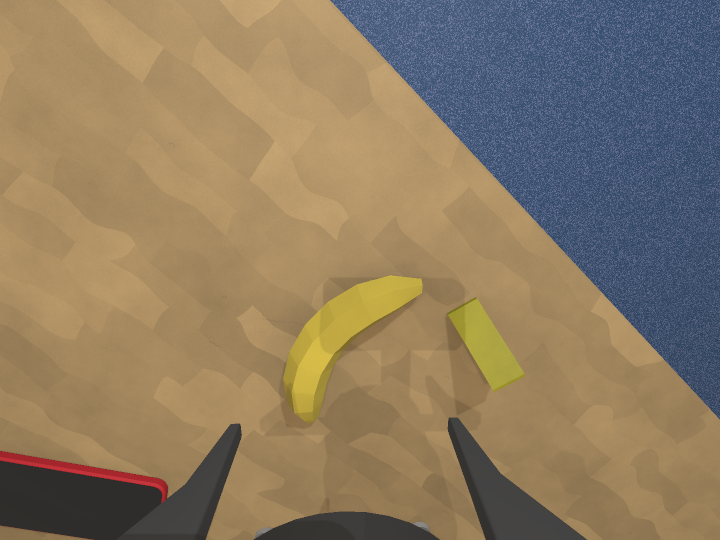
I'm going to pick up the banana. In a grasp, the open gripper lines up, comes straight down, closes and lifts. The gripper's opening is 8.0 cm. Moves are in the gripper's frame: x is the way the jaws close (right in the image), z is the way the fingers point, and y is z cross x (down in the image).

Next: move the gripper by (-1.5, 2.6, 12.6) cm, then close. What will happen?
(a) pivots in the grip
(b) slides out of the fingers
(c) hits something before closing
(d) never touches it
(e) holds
e

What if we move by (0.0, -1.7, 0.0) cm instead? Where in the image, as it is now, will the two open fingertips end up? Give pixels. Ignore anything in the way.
(236, 392) and (450, 387)

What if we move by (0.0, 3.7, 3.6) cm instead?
(267, 439) and (425, 434)
